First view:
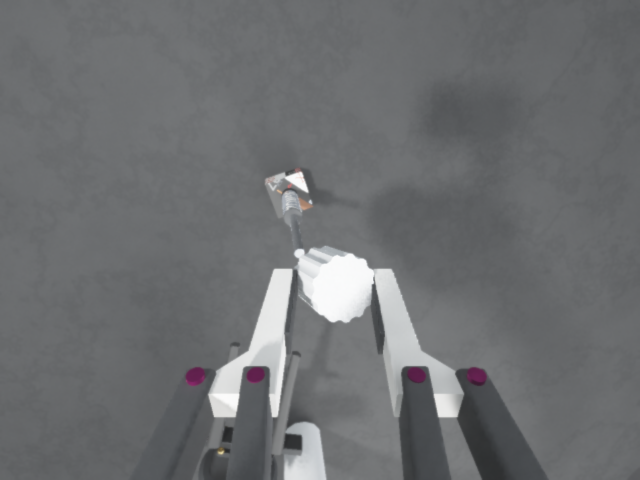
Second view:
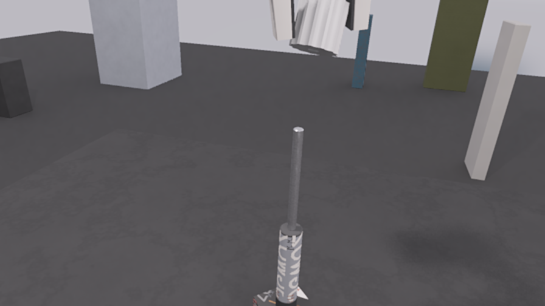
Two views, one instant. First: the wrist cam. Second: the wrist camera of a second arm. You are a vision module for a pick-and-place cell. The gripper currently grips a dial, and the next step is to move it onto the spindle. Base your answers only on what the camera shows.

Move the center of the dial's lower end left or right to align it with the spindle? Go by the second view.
left
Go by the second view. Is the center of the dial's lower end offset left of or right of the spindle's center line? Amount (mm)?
4.3 mm right
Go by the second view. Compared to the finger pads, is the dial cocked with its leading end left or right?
left
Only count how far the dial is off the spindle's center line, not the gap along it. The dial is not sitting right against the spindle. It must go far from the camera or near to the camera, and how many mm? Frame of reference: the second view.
Near to the camera, by 7.9 mm.
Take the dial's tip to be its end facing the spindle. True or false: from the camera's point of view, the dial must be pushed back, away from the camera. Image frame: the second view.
False
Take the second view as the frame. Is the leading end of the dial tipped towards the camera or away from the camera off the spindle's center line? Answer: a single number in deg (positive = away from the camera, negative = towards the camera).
-18
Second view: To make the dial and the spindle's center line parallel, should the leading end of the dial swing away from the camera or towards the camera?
away
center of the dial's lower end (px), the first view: [321, 275]
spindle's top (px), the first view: [299, 253]
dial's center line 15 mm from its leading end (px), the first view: [335, 283]
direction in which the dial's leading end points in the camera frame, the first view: [-0.36, -0.10, 0.93]
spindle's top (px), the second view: [298, 128]
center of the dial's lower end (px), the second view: [313, 50]
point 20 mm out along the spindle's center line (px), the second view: [301, 90]
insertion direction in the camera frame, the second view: [-0.05, 0.91, 0.41]
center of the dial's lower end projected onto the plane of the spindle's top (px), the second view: [307, 124]
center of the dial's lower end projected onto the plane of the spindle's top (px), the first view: [311, 241]
